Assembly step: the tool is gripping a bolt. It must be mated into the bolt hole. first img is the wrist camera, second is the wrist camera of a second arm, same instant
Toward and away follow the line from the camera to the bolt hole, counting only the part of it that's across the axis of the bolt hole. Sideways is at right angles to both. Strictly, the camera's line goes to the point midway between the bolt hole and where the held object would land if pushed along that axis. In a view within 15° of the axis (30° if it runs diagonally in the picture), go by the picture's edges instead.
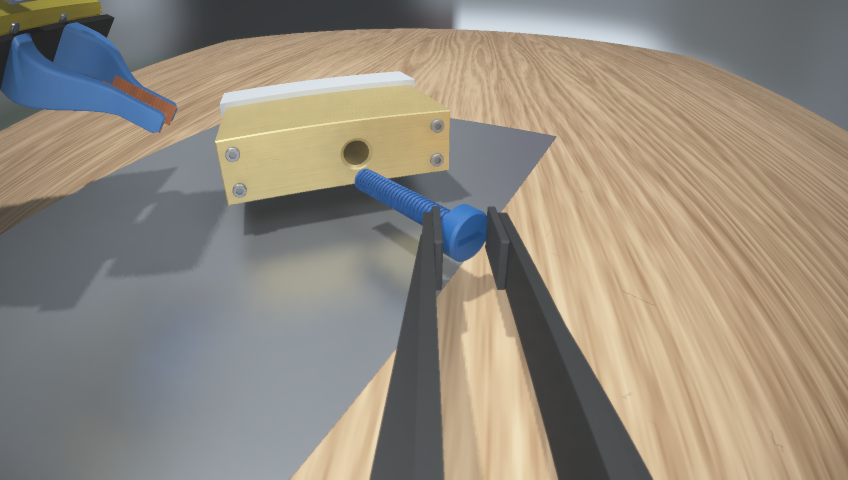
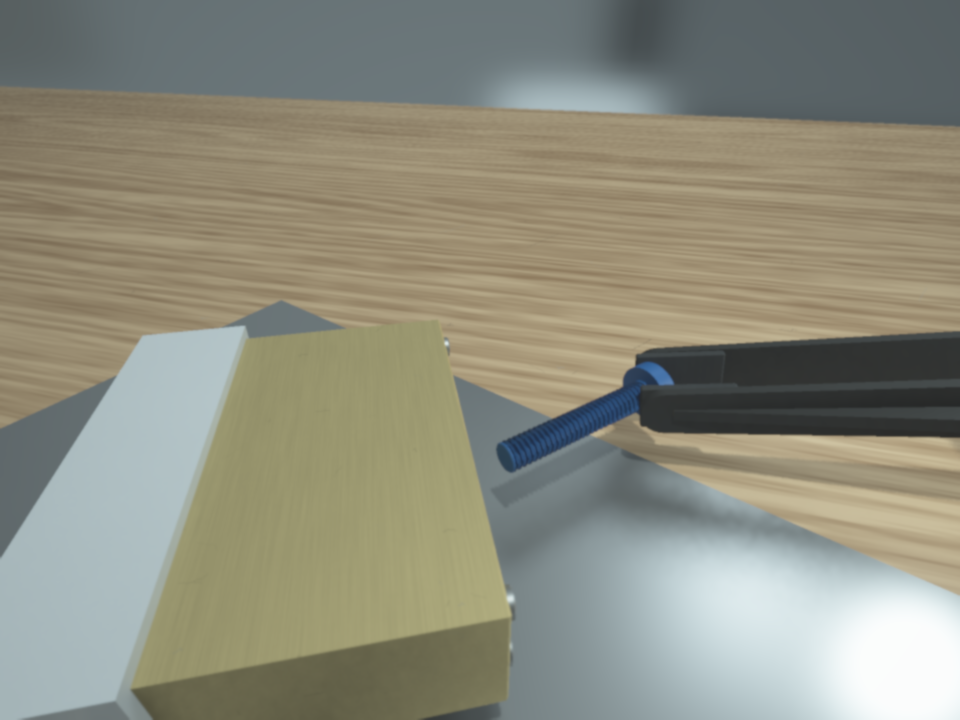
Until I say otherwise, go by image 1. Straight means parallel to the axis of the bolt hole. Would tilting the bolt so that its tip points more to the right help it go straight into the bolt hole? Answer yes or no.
yes
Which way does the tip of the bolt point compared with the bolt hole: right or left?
Left
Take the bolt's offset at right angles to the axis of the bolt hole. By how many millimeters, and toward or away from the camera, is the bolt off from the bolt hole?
5.1 mm away from the camera.
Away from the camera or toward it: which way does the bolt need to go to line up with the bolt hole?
toward
